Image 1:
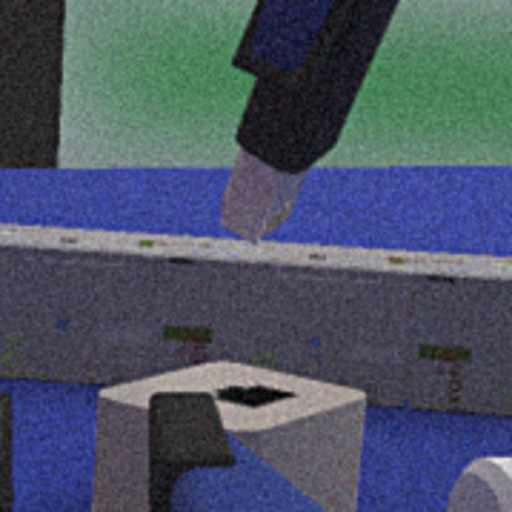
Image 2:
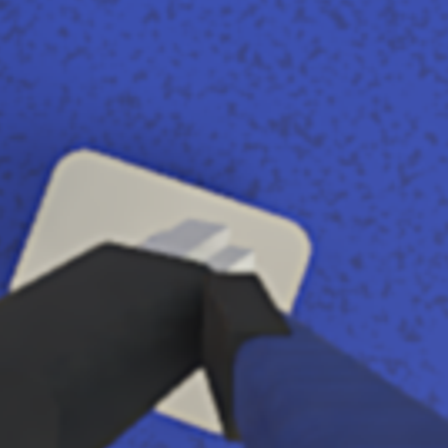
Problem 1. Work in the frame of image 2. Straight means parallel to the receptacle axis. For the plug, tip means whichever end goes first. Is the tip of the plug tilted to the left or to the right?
The tip is tilted to the right.
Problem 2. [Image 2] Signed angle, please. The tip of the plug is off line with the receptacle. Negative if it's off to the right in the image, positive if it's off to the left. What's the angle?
-22°
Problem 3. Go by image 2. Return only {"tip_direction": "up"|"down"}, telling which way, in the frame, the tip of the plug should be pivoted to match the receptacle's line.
{"tip_direction": "down"}
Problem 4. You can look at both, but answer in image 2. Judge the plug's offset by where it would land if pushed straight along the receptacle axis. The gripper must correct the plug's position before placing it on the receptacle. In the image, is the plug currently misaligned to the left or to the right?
To the right
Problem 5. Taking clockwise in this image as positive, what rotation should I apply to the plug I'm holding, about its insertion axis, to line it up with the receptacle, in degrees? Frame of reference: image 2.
+10°
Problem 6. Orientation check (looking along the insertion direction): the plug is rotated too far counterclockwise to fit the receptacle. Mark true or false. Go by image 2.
True
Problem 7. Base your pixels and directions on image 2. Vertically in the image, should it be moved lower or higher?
Lower
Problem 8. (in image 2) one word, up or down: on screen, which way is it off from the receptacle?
up
